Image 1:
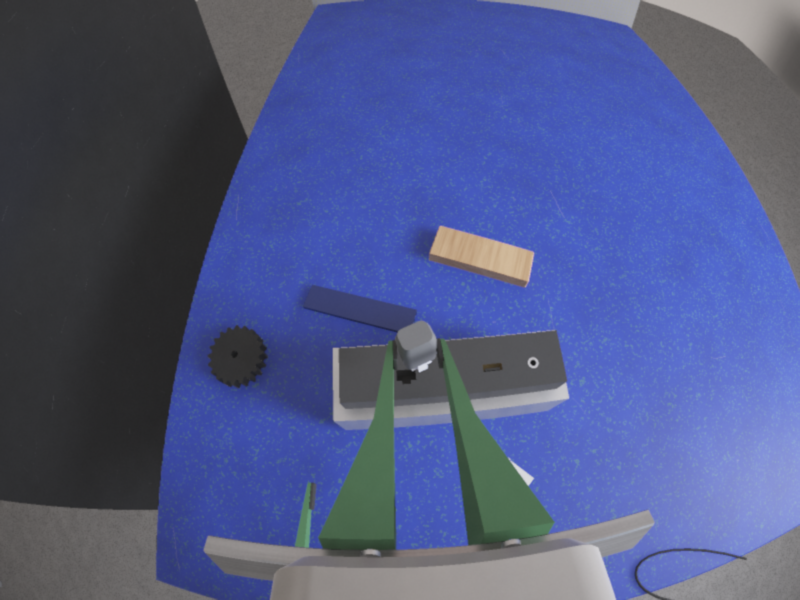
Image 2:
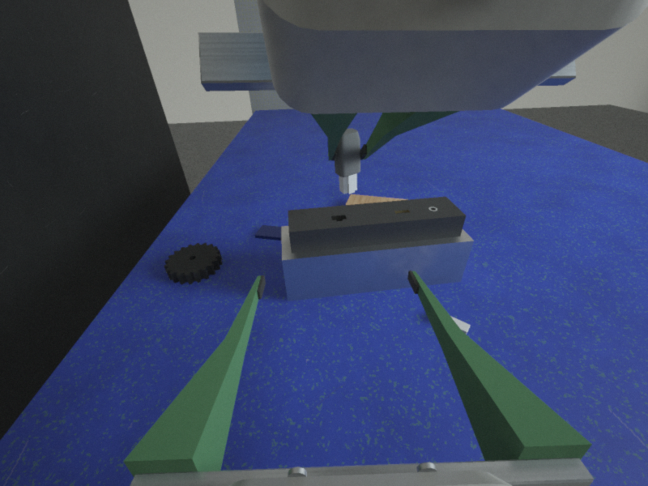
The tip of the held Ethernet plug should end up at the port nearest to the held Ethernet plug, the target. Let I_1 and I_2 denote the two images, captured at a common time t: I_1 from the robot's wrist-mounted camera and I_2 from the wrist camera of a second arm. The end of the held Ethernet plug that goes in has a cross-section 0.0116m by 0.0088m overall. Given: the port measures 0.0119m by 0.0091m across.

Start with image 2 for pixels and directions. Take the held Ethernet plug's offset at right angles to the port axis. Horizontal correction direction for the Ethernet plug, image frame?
left
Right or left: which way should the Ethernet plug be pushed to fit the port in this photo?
It should be pushed to the left.
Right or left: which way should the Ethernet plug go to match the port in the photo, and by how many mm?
Left, 7.5 mm
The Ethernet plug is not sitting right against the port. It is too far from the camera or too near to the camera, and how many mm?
Too far from the camera, by 2.2 mm.
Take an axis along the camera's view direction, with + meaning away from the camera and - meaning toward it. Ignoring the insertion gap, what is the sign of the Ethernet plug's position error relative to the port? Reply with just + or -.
+
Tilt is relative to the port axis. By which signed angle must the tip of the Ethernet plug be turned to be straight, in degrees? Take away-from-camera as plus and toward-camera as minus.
-3°
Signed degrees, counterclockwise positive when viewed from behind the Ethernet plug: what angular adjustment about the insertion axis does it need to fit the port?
-20
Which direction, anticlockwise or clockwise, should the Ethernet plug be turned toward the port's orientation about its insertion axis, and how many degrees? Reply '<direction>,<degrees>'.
clockwise,20
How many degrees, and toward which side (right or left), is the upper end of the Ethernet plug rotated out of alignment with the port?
3° to the left
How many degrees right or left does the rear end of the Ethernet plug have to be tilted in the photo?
3° right.
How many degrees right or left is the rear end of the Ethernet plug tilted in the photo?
3° left.
